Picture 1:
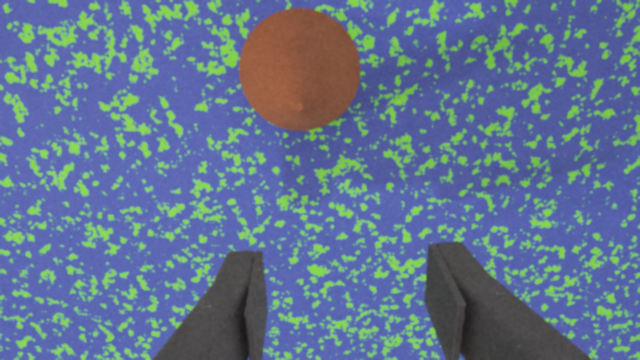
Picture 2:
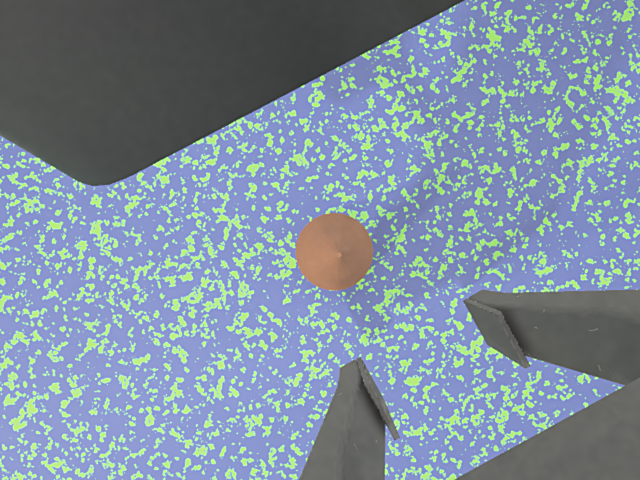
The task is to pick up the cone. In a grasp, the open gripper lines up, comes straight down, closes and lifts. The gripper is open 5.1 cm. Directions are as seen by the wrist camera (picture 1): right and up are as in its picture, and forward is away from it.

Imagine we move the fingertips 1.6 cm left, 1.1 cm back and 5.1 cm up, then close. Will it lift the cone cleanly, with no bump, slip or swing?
Yes.

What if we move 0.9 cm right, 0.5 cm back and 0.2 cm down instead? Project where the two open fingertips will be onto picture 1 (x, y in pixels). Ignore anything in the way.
[291, 292] and [457, 284]

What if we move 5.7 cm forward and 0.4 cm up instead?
[280, 243] and [396, 238]
